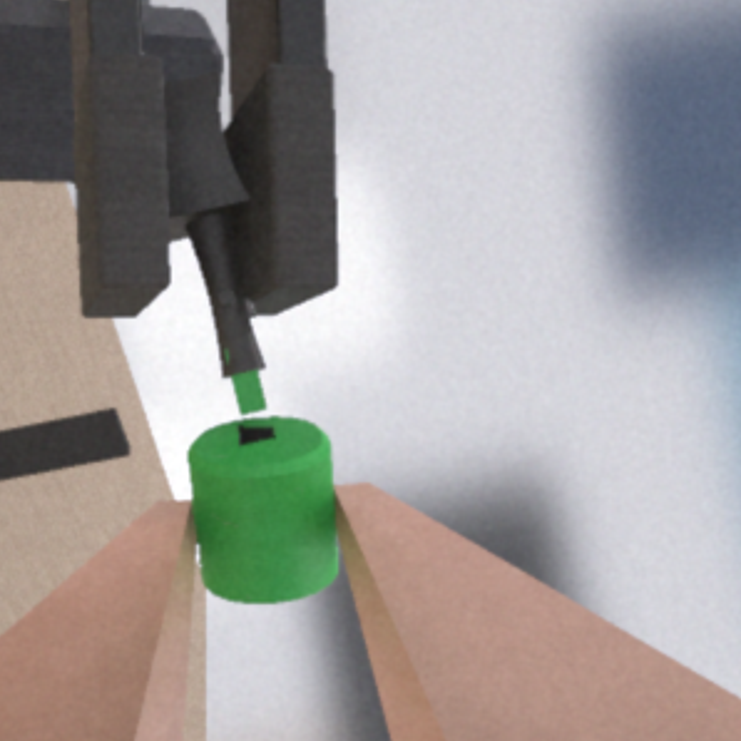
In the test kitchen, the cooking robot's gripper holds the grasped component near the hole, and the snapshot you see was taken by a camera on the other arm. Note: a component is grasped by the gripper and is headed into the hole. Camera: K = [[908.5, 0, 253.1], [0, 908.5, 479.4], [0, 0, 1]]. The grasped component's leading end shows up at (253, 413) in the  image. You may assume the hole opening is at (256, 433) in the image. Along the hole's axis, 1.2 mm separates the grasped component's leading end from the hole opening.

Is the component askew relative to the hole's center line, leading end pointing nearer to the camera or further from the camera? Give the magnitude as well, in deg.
Nearer, 19°
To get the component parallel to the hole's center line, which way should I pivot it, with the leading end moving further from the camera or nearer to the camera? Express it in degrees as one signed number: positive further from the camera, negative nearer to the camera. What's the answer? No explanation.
19
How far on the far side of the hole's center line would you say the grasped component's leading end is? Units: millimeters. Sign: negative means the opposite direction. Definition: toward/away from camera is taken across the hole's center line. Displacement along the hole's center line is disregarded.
3.8
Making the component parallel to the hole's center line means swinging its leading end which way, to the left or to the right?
Left
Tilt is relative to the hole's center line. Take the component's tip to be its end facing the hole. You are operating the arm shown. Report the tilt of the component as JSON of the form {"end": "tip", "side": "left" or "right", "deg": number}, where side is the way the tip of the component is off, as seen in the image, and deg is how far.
{"end": "tip", "side": "right", "deg": 8}
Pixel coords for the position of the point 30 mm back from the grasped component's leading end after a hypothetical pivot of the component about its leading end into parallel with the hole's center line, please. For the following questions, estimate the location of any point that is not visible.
(229, 140)
